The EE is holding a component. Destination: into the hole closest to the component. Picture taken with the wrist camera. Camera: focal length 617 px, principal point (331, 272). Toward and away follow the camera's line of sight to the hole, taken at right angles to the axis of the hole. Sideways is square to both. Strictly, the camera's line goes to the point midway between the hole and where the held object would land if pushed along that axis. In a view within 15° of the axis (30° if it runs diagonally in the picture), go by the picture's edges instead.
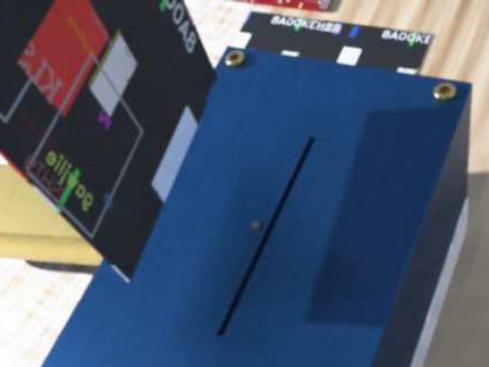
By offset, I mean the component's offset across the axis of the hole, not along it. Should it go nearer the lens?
Yes
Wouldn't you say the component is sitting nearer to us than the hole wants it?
No
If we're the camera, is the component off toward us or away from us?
away from us
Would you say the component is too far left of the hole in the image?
Yes
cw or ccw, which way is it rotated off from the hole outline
ccw
